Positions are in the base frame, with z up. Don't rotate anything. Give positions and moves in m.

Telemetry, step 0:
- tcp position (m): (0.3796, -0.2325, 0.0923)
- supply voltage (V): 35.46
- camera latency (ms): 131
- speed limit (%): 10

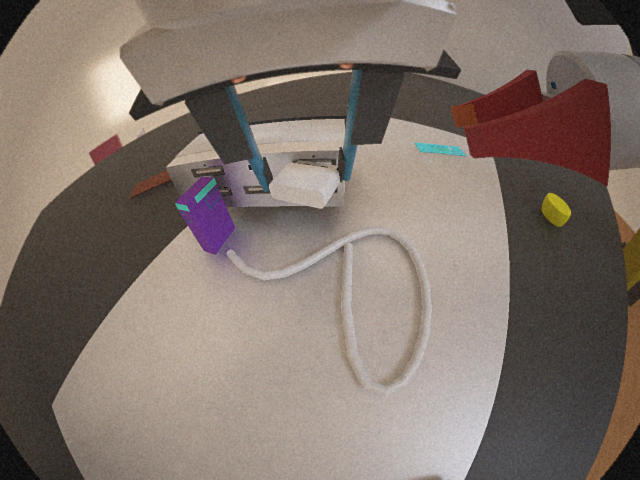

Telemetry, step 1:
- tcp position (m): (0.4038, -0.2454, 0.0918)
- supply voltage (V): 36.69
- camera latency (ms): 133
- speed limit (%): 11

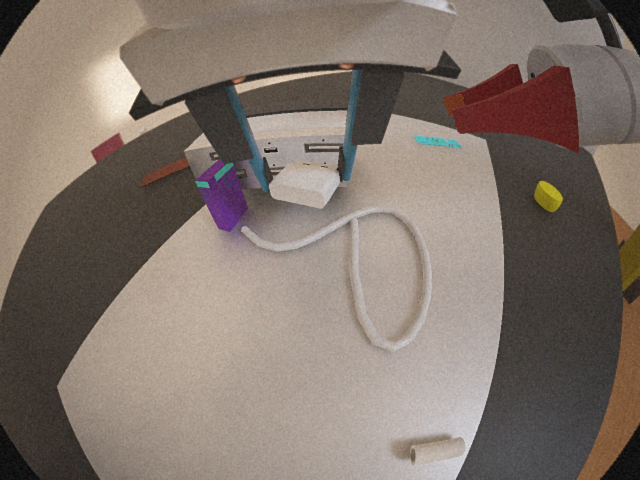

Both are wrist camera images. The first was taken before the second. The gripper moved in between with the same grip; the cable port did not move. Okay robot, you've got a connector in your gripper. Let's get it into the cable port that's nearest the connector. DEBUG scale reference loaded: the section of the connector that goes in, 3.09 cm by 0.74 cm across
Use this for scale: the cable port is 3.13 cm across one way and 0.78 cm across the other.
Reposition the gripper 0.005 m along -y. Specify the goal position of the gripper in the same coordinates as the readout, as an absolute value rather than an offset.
(0.4038, -0.2504, 0.0918)

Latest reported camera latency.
133 ms
